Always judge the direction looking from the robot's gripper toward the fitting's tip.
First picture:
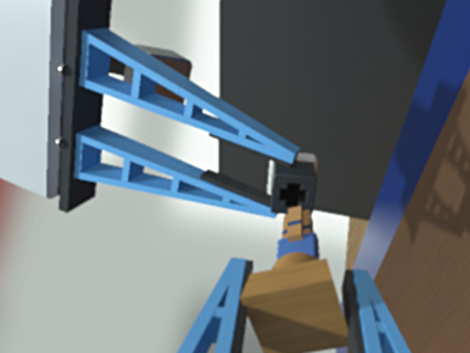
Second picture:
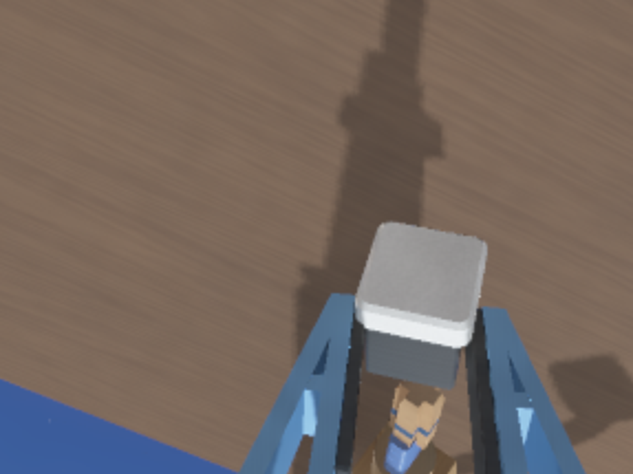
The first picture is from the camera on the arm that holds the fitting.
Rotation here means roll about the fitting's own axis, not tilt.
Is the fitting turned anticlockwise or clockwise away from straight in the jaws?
Anticlockwise
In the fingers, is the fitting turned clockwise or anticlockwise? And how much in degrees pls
Anticlockwise, 21°
